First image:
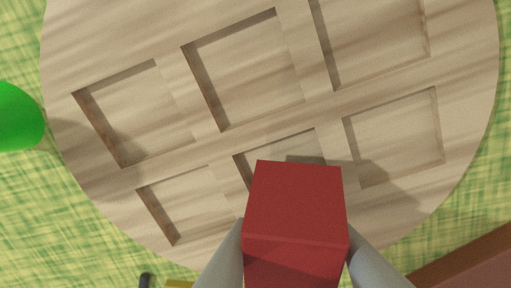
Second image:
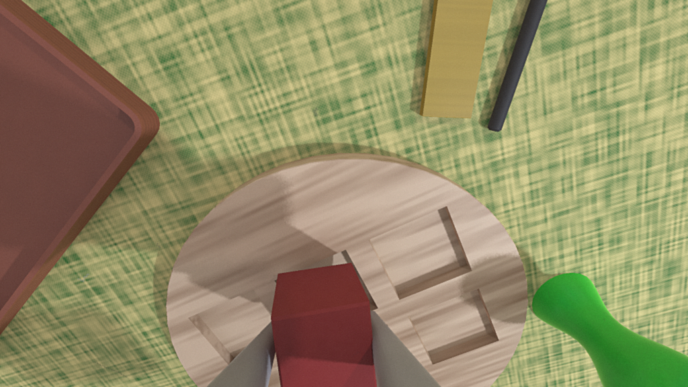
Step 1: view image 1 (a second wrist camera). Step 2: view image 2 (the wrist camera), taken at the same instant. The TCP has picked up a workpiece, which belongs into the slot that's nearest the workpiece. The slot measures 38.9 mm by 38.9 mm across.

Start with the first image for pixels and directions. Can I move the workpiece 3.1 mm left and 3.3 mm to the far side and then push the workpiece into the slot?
No. That move goes the wrong way. Tilt the workpiece's tail end 10° right and 10° to the near side, pivoting on its leading end. Roll it 21° counterclockwise, as seen from its tail end. Move the workpiece 3.1 mm left and 3.3 mm to the near side. Then push it straight in.
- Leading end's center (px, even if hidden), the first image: x=295, y=190
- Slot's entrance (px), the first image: x=286, y=176
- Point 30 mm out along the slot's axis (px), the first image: x=292, y=218
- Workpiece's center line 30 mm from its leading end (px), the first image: x=292, y=248
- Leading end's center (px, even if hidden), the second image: x=319, y=301
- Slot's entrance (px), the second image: x=327, y=294
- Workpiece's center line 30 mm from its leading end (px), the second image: x=324, y=339
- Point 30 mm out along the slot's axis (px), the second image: x=325, y=343
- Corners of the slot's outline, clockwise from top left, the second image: x=274, y=280, x=345, y=249, x=378, y=308, x=311, y=334
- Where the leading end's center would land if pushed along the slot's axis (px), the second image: x=319, y=291
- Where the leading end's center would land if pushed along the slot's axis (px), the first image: x=293, y=181
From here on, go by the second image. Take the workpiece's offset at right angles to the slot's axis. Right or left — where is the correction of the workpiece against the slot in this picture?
Right
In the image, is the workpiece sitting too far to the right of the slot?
No
